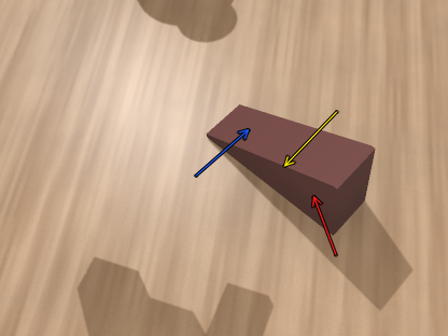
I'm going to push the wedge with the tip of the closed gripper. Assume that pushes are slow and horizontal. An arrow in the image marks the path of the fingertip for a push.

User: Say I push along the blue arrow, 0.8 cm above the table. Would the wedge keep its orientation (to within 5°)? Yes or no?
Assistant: No
